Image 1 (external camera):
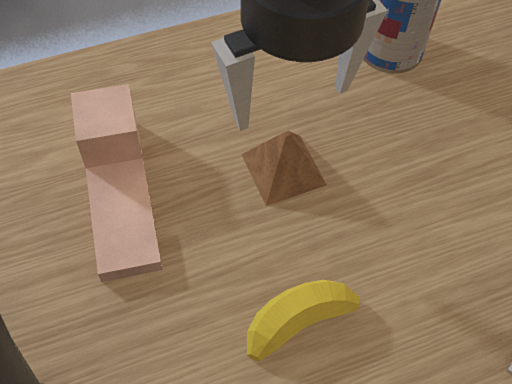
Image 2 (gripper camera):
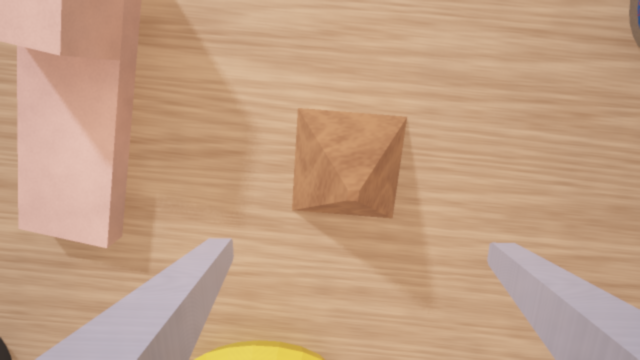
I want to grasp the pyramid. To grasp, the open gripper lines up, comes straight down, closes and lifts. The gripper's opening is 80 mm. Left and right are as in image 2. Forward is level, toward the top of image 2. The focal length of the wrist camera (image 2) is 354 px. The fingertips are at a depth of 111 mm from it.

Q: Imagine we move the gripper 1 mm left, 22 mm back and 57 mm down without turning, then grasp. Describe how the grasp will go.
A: The fingers miss it, and close on air.

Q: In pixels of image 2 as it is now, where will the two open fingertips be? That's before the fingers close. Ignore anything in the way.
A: (264, 235) and (428, 237)

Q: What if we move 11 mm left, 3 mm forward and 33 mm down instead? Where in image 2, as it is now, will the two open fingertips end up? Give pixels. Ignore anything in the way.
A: (228, 204) and (427, 207)

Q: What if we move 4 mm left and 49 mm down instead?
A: (253, 197) and (432, 199)
